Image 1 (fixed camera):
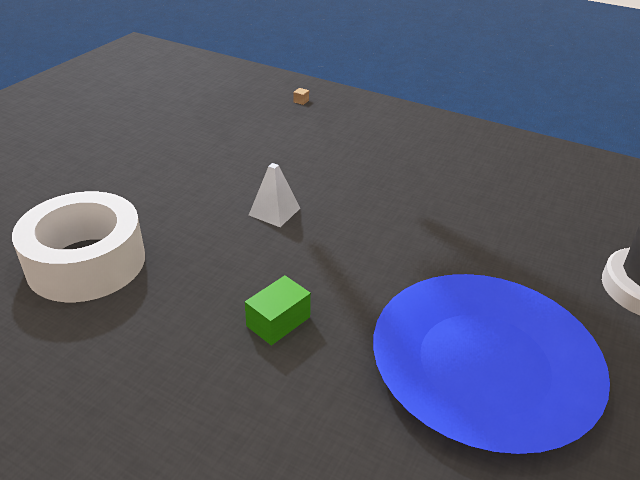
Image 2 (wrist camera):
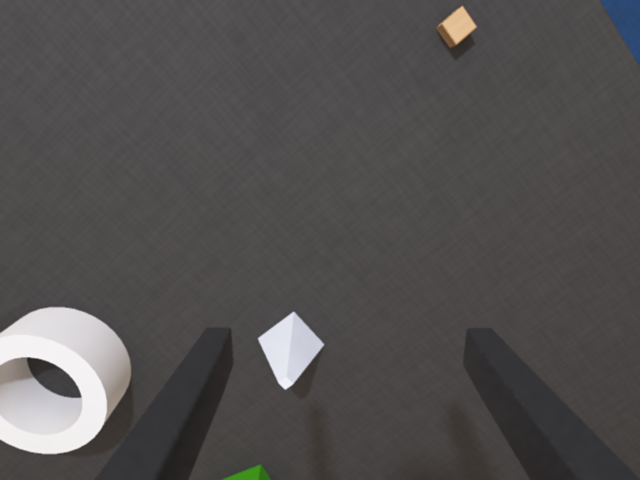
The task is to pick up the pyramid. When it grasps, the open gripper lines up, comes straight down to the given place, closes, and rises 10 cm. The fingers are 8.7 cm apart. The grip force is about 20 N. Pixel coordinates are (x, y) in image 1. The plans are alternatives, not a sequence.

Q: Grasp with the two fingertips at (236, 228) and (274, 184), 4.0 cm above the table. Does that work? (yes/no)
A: no

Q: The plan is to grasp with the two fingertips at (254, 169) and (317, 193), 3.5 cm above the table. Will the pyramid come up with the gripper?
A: Yes

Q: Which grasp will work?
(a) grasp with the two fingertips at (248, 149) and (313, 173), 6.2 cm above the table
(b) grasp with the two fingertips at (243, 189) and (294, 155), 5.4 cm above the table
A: (b)

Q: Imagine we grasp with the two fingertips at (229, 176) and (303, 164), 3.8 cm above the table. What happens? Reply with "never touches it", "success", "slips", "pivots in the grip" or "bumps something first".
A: never touches it

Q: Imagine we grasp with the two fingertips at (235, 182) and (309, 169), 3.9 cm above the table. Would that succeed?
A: No.

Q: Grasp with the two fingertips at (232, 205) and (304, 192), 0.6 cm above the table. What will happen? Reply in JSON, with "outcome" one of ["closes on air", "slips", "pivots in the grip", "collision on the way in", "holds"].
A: {"outcome": "slips"}

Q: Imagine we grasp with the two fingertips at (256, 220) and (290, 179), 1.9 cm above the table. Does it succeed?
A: Yes

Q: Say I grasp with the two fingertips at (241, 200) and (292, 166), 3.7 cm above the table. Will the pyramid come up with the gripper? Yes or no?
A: Yes

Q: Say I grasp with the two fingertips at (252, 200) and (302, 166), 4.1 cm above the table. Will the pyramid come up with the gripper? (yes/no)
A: yes

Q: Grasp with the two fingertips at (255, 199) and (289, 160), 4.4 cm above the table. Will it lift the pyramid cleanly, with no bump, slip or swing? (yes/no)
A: yes
